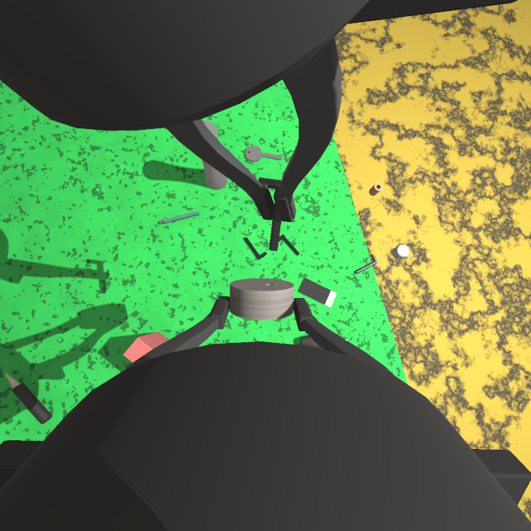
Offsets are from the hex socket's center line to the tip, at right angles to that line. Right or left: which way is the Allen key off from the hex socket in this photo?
It's off to the right.

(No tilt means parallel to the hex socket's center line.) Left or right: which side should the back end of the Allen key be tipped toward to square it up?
Left

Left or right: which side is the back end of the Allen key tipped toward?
Right

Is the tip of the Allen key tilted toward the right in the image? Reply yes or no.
no
